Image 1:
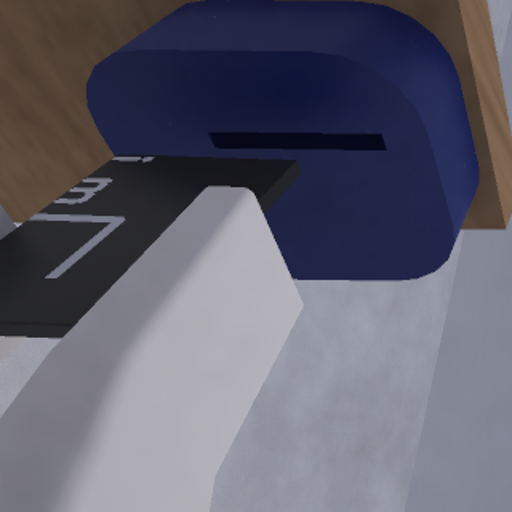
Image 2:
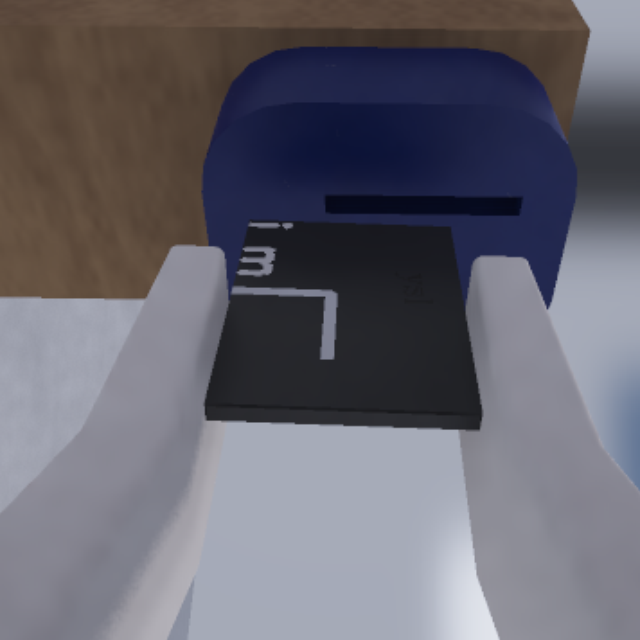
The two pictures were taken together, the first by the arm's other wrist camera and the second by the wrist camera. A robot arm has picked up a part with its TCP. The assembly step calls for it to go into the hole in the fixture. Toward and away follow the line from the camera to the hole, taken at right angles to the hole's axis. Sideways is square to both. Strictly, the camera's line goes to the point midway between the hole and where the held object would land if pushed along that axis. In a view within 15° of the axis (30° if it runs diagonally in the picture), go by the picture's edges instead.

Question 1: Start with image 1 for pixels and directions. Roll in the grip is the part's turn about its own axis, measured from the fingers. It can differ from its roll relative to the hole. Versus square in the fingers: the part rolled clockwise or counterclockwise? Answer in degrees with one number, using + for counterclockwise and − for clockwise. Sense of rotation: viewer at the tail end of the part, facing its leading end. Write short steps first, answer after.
Across its leading end, its midline runs from (208, 156) to (214, 169)
Square in the fingers, that would run from (208, 156) to (214, 169)
So it's rolled about 0°
Final answer: 0

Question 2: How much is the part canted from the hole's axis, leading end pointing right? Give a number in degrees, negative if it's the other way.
4

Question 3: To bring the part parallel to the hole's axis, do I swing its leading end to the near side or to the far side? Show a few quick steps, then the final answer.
Leading end at (211, 163)
30 mm back along its center line: (37, 316)
If it were straight, that would be at (52, 332)
The difference has a component of 7.3 px to the near side
At about 5.52 px/mm, that's 7.3 / 5.52 = 1.3 mm
Its tail end leans asin(1.3 / 30) = 2° that way, so its leading end points to the far side
Final answer: Near side

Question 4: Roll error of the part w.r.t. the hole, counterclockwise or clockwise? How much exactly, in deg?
Clockwise, 1 deg
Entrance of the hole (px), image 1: (297, 141)
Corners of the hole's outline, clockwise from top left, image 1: (206, 131), (381, 133), (386, 150), (215, 148)
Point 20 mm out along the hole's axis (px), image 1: (223, 233)
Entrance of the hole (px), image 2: (422, 205)
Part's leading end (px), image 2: (349, 229)
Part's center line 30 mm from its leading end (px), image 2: (343, 402)
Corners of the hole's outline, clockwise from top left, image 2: (324, 194), (522, 197), (519, 215), (325, 213)
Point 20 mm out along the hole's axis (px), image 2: (434, 309)
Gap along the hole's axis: 5.7 mm
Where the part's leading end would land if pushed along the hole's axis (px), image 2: (350, 203)
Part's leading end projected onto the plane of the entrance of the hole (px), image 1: (233, 139)
